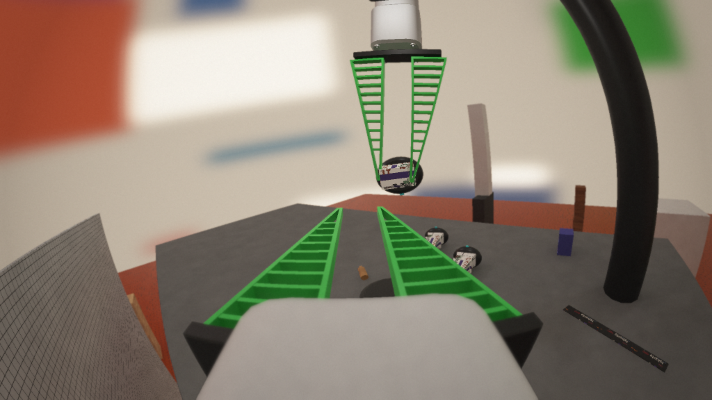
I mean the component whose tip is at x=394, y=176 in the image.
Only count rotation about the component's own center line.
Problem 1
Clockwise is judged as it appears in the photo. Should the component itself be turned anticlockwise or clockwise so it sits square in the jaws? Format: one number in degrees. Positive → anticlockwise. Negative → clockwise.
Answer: -10
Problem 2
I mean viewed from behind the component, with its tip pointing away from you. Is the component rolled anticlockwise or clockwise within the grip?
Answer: Clockwise
